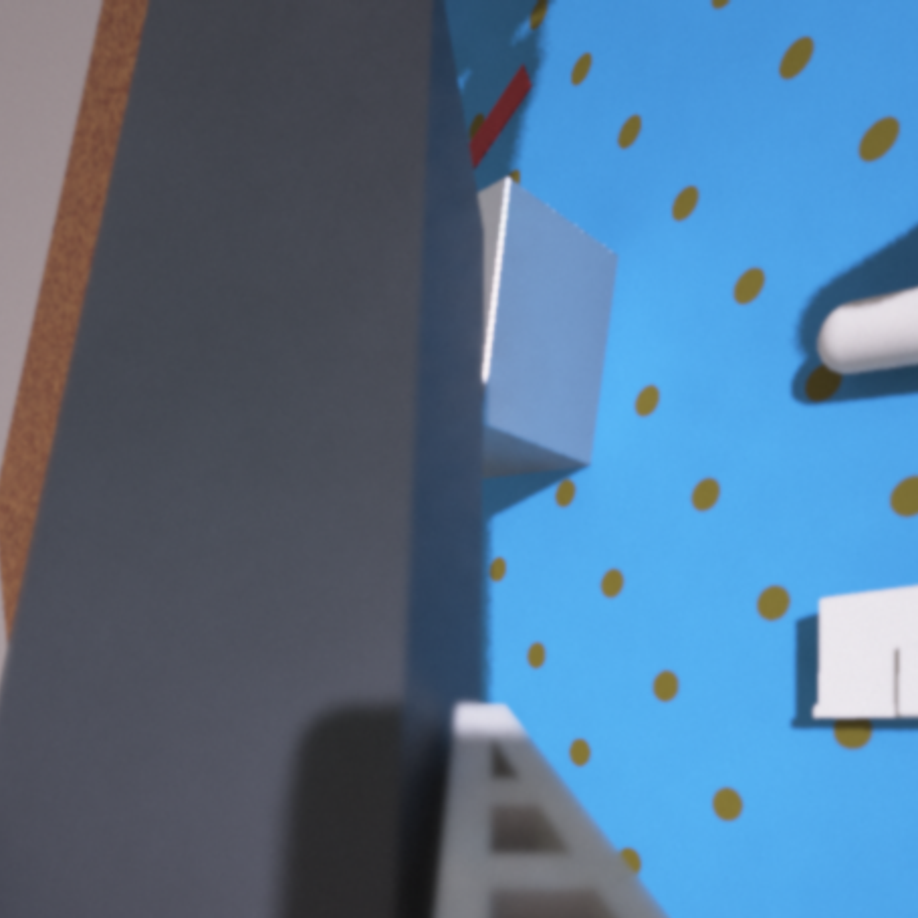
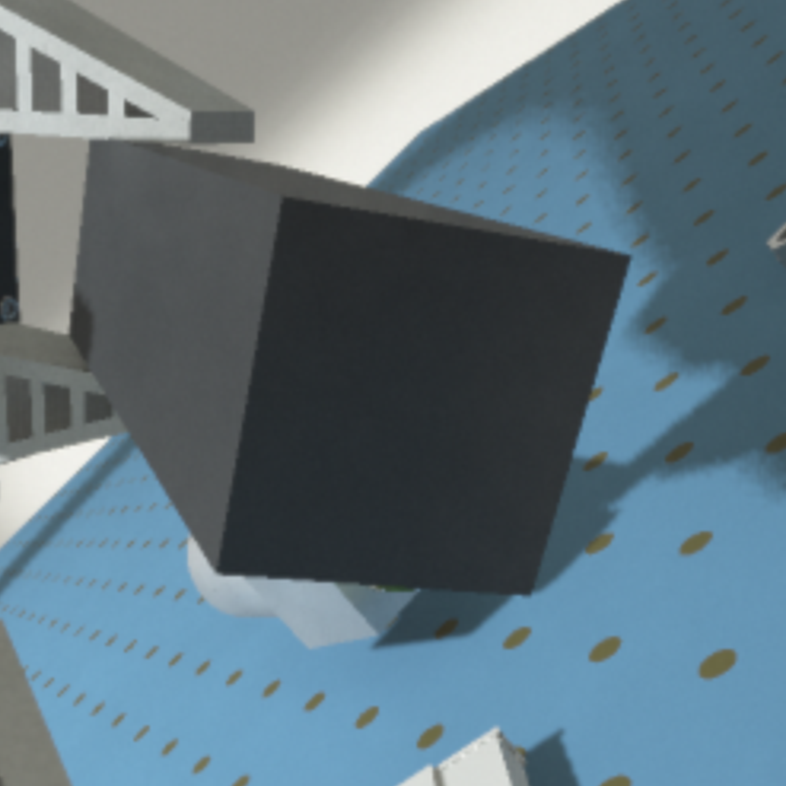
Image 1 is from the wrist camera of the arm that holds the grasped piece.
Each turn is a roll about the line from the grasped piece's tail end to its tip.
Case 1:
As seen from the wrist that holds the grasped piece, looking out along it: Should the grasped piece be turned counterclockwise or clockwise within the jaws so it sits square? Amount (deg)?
Clockwise, 8 degrees
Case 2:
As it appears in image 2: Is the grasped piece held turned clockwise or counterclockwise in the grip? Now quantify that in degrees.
Clockwise, 8 degrees
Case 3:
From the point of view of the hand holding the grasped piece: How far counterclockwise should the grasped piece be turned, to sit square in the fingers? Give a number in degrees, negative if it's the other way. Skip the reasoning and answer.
-8
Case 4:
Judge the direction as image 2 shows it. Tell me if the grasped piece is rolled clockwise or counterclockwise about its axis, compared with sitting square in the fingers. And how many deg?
Clockwise, 8 degrees
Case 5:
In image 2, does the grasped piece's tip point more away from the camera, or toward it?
Toward
